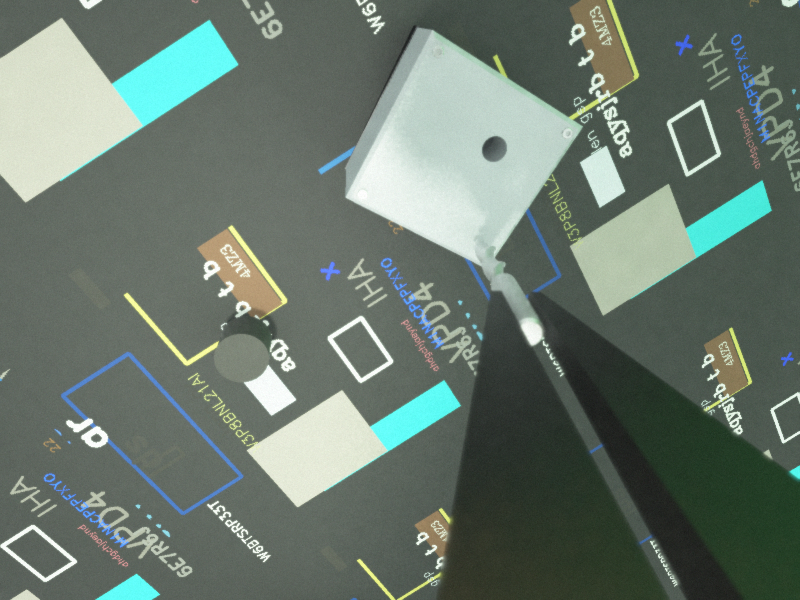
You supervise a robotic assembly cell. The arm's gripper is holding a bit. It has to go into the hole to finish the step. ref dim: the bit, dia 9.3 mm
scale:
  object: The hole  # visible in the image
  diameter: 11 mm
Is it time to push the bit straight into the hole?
No. Tilt the bit's tail end 5 deg right and 7 deg toward the bottom of the picture, pivoting on its leading end. Move the bit 2.7 mm right and 42.4 mm toward the top of the picture. Then slide it straight in.
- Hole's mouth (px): [494, 149]
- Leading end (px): [483, 246]
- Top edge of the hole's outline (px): [495, 136]
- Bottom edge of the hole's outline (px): [493, 162]
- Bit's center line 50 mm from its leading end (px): [502, 282]
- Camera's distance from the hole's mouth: 24.0 cm
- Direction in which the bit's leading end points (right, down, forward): [0.01, -0.37, 0.93]
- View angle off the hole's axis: 19 deg
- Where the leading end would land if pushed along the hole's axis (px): [480, 242]
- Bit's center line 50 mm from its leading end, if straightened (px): [512, 296]
